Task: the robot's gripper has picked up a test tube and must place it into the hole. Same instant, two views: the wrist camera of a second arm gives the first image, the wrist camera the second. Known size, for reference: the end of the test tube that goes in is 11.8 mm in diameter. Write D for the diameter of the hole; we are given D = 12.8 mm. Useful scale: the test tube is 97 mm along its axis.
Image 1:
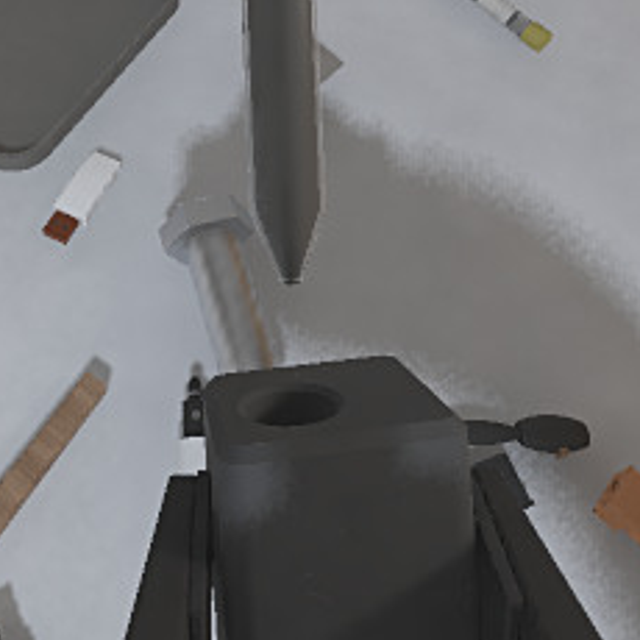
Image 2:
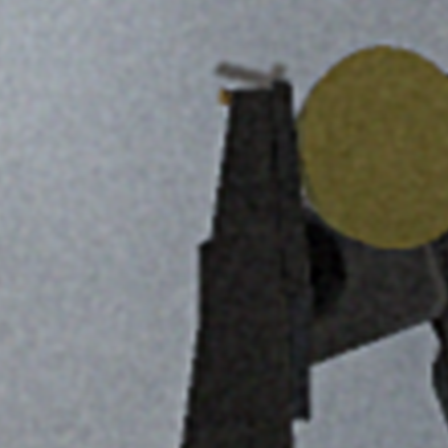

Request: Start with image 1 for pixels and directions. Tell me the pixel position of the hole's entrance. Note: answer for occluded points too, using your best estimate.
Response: [290, 403]
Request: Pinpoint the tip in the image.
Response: [290, 282]
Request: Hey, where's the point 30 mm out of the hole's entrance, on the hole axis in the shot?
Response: [276, 179]
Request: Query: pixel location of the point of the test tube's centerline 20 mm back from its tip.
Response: [285, 153]
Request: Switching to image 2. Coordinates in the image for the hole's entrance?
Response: [306, 269]
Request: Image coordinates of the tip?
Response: [304, 161]
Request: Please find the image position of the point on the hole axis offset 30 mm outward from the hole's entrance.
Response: [317, 285]
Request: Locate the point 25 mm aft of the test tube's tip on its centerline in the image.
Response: [317, 158]
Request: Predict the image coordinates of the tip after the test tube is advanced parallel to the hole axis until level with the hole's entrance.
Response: [300, 162]
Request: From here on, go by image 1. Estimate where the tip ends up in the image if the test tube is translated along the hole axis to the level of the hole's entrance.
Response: [296, 364]
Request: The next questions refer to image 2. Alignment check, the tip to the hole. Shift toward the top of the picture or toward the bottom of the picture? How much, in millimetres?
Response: 14.6 mm down
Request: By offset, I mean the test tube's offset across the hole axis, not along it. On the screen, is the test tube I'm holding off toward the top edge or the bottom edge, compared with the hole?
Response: top
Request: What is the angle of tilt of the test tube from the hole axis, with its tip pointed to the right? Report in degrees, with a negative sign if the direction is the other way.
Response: -1.3
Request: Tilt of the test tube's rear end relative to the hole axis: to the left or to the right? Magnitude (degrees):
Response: 1.3° right
